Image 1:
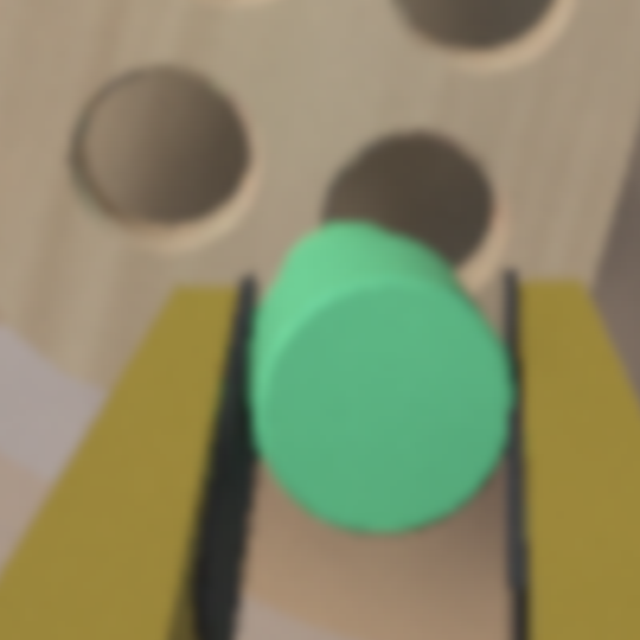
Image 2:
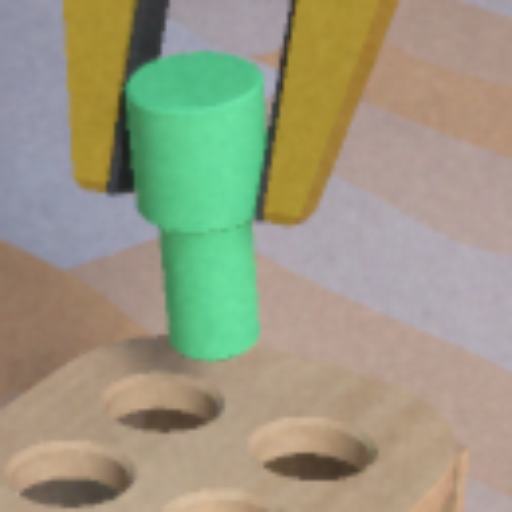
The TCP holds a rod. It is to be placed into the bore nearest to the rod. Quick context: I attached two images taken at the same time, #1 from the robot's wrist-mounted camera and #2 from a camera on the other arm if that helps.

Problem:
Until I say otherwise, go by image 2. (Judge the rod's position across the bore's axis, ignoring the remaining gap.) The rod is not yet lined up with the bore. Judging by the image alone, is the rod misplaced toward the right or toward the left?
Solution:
Toward the right
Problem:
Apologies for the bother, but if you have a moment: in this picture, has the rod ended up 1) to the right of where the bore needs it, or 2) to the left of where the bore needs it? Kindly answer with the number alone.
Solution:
1
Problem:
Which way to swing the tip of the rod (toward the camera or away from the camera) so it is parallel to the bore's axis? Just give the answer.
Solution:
Toward
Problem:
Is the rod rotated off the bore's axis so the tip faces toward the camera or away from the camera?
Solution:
Away
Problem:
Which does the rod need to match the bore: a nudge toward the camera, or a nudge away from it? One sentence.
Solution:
It needs a nudge toward the camera.
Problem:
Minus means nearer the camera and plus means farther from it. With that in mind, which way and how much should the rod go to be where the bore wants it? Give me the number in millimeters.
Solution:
-2.1 mm
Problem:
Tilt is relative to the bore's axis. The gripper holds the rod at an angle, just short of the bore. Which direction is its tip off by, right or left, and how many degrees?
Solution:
Right, 6 degrees
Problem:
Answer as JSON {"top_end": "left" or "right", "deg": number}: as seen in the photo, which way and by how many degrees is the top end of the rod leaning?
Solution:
{"top_end": "left", "deg": 6}
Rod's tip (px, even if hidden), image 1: [347, 292]
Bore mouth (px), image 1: [415, 221]
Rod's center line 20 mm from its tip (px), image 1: [366, 346]
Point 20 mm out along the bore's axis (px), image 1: [422, 292]
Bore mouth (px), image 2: [162, 401]
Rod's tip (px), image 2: [214, 339]
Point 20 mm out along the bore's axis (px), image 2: [165, 266]
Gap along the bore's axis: 8.5 mm
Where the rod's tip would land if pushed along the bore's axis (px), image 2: [212, 395]
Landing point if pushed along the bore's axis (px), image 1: [348, 262]
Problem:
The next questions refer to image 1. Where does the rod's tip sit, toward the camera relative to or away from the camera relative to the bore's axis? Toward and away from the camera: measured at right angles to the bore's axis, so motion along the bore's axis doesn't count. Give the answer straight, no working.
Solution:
Away
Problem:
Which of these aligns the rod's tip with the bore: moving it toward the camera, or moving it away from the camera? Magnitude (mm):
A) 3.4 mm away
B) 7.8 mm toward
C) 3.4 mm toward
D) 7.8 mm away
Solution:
C
